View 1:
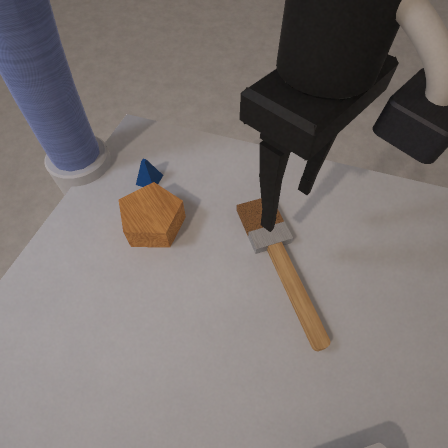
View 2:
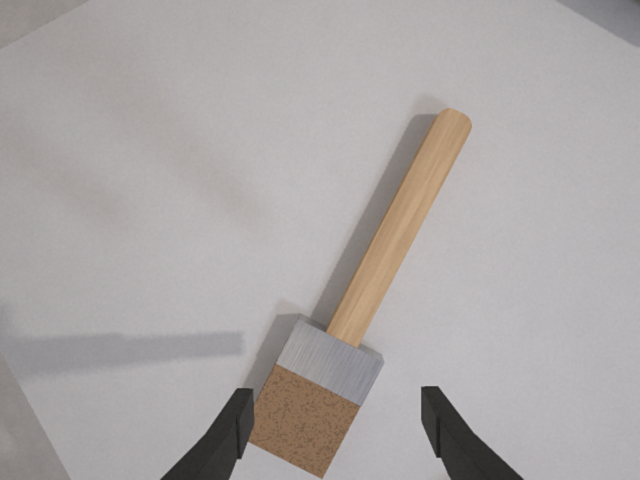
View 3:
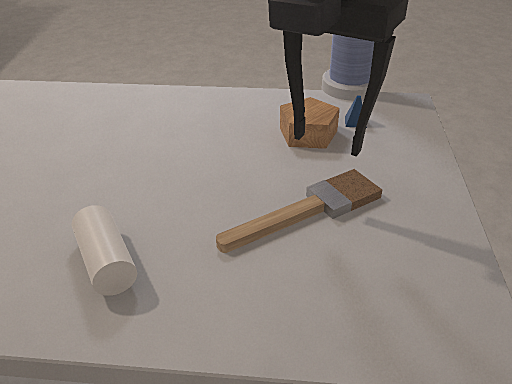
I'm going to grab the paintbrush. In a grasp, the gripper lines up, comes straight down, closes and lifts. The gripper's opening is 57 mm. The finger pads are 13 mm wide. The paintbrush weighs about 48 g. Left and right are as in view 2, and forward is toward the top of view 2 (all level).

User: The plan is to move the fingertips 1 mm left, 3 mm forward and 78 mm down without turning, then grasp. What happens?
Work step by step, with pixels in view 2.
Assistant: Open fingertips: [278, 331] and [387, 330]
Their height above the table: 6 mm
Way in: clear.
The fingers overlap it by 7 mm from their tips.
Width at the pads: 43 mm
Once gripped, the pads press on it about 20° from head-on.
Weight: about 48 g
Center of mass: [346, 327], 11 mm horizontally from the middle of where it's gripped
The pads can hold that.
Answer: It's held firmly, and lifts cleanly.
